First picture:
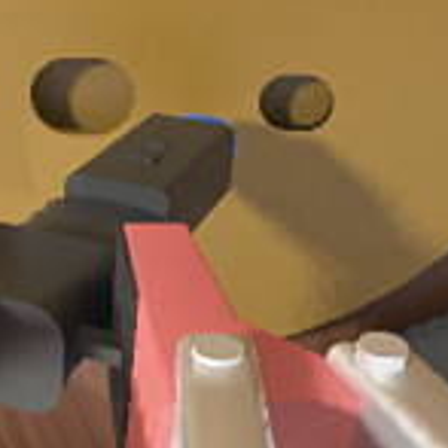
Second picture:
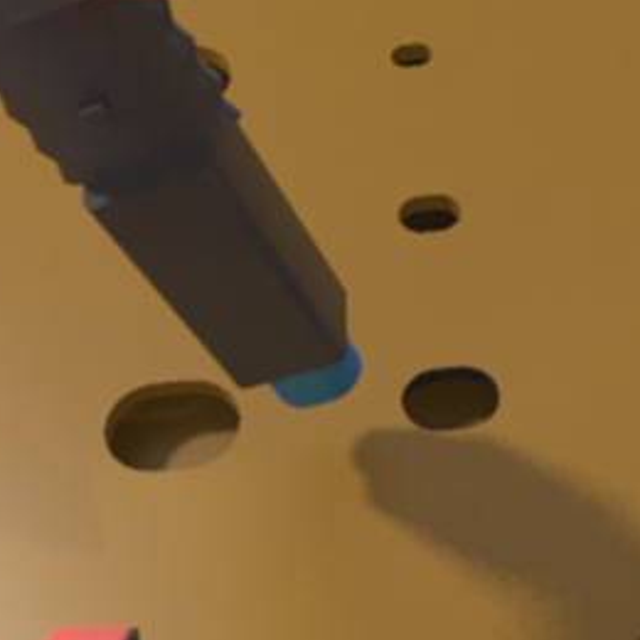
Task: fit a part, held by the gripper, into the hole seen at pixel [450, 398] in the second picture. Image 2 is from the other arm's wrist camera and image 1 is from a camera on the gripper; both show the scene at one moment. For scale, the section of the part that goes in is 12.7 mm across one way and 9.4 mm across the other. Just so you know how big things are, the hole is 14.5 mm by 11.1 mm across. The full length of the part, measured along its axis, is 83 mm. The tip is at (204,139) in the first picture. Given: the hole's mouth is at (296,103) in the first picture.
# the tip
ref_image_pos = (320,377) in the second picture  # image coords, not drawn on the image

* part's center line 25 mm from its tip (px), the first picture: (157,182)
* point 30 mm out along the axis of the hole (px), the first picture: (314,158)
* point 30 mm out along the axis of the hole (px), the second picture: (446,256)
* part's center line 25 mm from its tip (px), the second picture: (232,258)
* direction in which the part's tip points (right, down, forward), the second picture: [0.37, 0.40, 0.84]
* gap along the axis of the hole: 12.6 mm
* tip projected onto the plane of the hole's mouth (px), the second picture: (330,430)
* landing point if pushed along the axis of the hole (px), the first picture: (203,117)
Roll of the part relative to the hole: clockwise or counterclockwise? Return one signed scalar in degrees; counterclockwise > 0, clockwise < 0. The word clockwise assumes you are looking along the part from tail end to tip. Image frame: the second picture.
-2.5
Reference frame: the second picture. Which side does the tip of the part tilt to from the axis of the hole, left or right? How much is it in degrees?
18.1 degrees right
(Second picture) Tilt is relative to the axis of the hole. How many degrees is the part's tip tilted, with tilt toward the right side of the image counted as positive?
18.1°
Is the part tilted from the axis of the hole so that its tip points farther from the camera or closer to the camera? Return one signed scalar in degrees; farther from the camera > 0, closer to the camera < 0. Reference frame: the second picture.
-2.3
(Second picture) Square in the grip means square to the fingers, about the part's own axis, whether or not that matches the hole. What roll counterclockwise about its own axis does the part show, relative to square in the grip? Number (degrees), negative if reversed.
-0.4
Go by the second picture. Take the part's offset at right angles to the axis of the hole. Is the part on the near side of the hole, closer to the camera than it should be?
Yes
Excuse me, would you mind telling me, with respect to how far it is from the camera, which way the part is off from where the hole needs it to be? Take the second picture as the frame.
Too near the camera
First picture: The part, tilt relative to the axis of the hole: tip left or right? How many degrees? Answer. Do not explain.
17.2 degrees right
